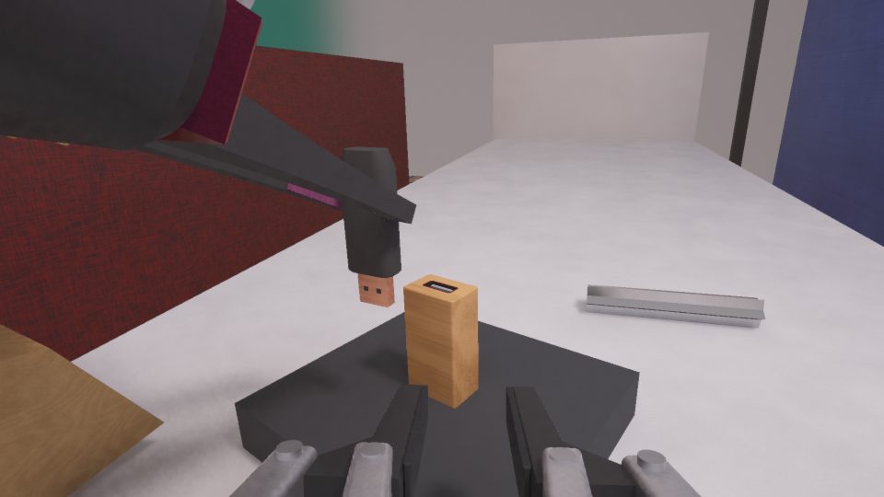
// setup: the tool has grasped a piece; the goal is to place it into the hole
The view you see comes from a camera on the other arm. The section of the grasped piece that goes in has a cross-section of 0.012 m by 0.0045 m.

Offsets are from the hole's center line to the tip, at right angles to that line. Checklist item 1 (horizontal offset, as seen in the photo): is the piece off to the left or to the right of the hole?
Left
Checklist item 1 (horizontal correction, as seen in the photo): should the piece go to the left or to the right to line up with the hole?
Right
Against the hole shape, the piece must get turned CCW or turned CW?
CW
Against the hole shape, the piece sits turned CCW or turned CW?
CCW
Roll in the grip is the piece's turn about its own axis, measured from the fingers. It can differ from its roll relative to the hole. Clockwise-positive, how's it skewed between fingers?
-10°
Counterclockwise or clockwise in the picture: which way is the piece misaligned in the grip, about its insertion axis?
counterclockwise
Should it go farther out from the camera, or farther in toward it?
Farther out from the camera, 13 mm.
